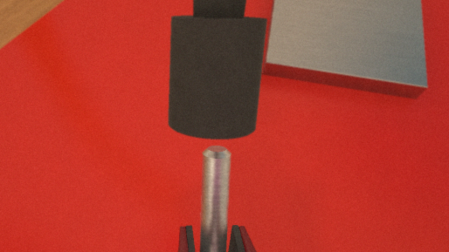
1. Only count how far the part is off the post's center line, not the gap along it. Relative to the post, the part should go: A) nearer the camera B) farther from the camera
B

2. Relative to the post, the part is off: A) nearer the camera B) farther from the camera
A

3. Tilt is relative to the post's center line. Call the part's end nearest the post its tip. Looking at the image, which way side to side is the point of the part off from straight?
Left

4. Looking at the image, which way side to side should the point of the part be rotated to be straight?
Right

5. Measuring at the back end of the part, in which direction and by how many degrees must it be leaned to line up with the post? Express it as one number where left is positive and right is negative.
+1.8°

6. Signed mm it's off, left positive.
1.7 mm

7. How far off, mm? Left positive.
1.7 mm
